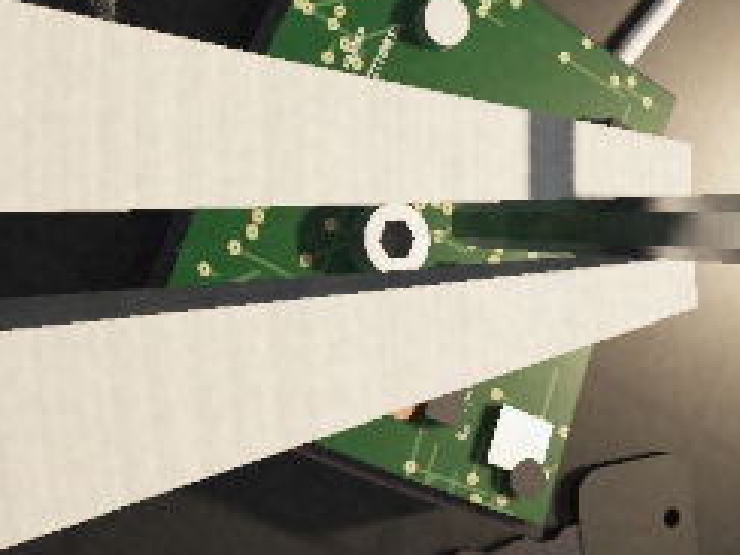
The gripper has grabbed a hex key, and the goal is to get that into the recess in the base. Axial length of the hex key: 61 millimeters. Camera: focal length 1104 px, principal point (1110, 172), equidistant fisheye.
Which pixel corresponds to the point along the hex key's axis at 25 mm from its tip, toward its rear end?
(570, 225)

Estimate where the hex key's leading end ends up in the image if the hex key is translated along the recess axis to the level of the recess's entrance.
(389, 235)

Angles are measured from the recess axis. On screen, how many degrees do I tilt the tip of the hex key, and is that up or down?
4°, down

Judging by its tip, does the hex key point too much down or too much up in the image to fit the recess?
up

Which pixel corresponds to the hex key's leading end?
(468, 223)

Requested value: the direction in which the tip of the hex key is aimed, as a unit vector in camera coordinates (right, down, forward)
[-0.84, 0.03, 0.54]

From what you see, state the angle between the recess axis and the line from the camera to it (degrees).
22

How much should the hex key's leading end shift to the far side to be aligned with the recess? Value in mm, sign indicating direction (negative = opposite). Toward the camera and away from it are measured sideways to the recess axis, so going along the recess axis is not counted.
1.1

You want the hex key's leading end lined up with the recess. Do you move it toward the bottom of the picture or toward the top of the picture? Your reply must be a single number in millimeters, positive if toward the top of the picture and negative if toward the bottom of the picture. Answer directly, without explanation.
-0.7

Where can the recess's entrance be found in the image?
(397, 239)

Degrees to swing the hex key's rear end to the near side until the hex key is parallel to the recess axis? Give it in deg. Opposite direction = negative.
-2

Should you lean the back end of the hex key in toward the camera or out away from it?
away

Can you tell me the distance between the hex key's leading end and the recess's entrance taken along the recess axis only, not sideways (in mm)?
26.2

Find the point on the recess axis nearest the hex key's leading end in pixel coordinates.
(478, 228)
